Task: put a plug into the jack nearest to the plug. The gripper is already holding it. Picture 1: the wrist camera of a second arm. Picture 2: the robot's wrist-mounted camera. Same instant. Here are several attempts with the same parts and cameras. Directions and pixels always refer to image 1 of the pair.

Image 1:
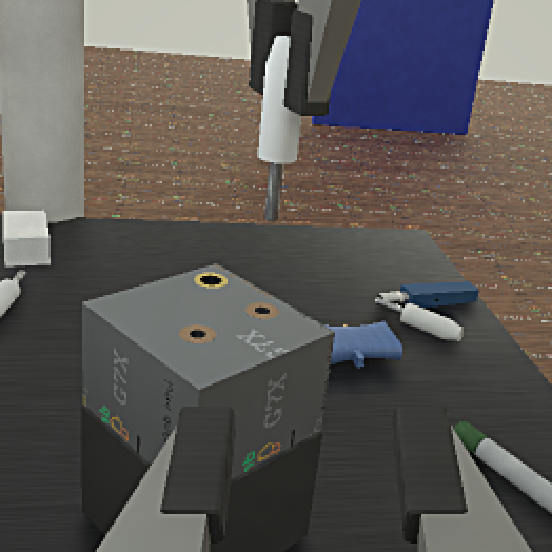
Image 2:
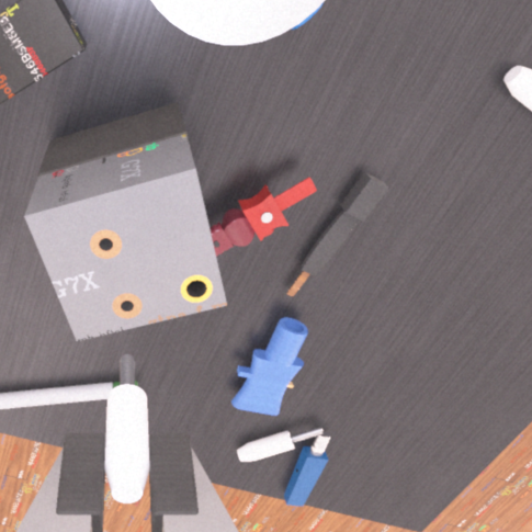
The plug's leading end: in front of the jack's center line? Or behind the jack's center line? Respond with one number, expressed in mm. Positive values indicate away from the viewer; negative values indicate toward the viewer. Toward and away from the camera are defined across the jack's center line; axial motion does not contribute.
0.0
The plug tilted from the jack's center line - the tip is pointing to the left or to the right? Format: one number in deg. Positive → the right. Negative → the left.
0.0
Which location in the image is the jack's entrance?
[262, 310]

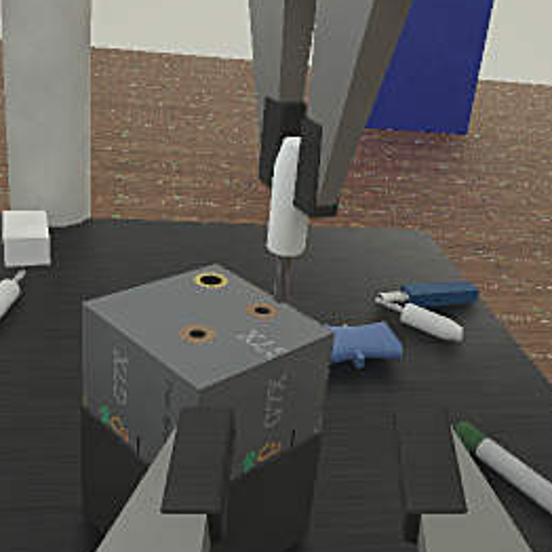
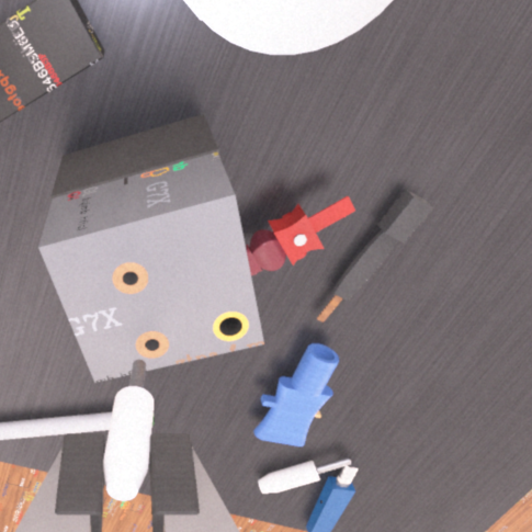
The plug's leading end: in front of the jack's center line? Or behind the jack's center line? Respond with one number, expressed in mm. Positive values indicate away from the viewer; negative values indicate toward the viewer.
-1.7
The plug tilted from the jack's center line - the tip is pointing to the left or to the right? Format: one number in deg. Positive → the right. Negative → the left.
0.1
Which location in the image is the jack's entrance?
[262, 310]

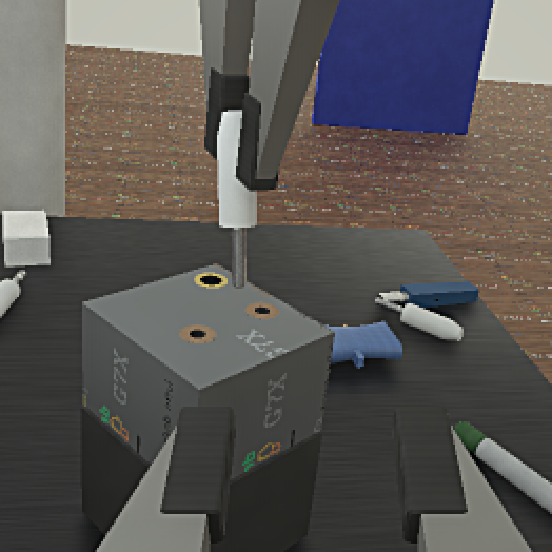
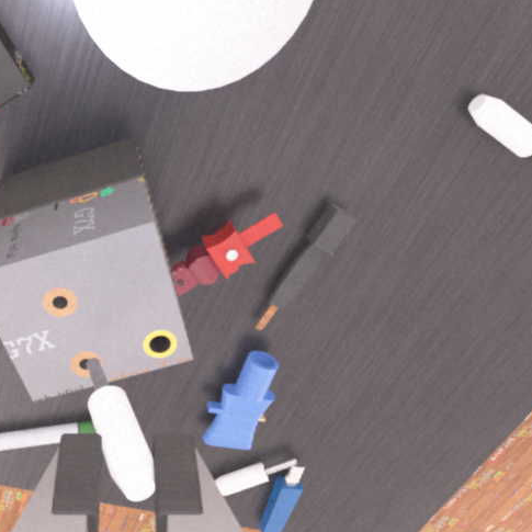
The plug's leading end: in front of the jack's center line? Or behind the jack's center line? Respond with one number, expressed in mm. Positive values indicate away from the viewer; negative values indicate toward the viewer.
-1.4
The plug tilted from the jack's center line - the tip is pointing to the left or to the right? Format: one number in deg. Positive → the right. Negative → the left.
6.0
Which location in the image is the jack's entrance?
[262, 310]

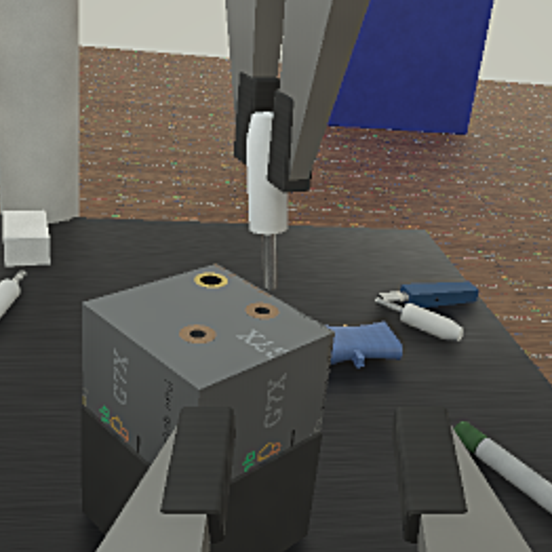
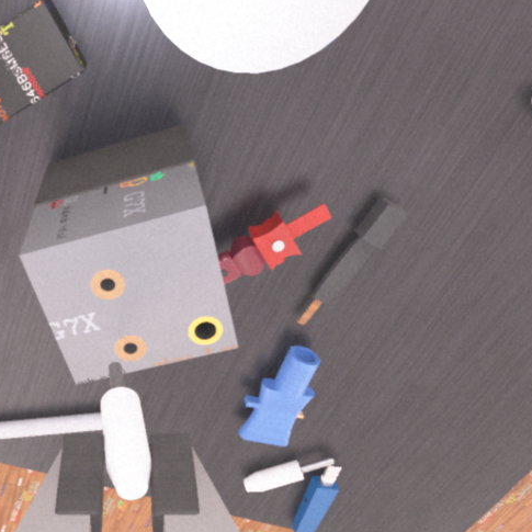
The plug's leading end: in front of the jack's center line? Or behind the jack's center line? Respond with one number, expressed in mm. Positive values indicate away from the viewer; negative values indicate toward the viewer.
-4.3
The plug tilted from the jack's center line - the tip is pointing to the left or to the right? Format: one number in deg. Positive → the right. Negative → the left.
6.9
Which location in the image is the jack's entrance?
[262, 310]

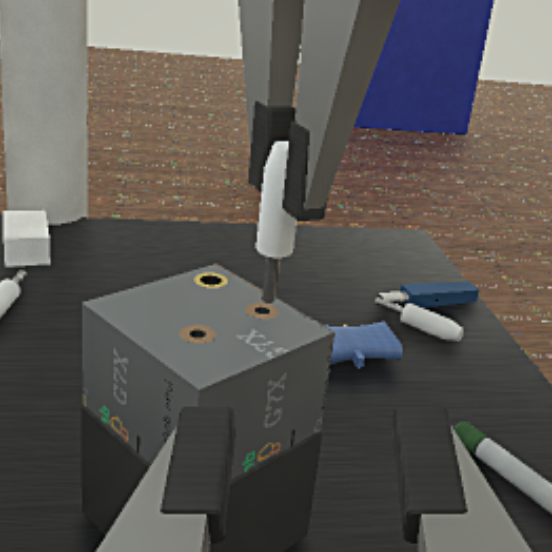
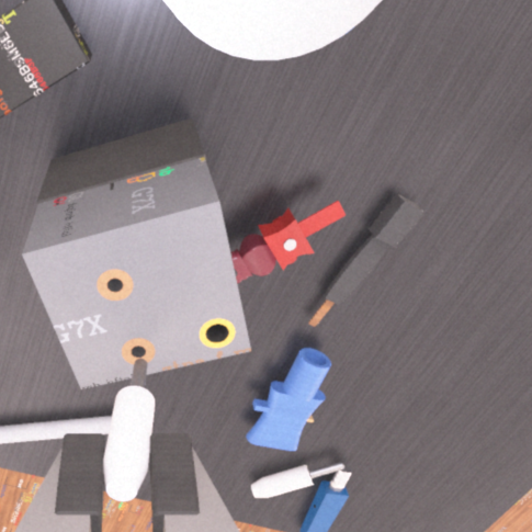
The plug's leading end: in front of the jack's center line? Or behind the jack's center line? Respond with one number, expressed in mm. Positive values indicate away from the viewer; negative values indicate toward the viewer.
1.7
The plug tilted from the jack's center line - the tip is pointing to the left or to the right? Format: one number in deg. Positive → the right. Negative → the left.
-0.9
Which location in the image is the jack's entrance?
[262, 310]
